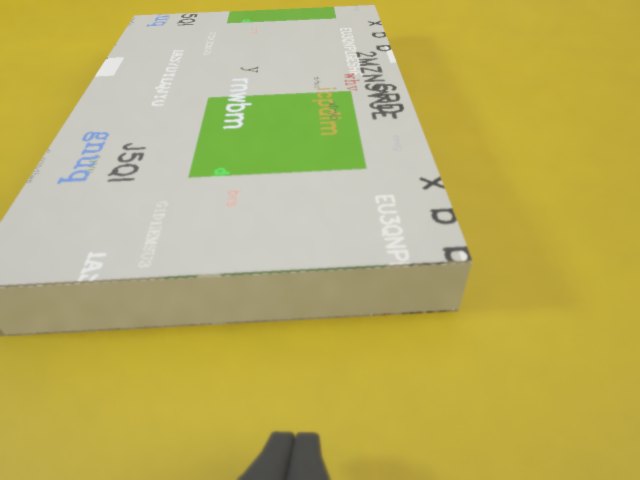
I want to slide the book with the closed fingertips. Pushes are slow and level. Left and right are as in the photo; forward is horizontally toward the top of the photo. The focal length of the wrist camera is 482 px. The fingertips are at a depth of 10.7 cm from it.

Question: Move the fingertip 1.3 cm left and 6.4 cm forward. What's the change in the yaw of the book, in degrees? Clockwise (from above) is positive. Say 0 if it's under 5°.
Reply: 0
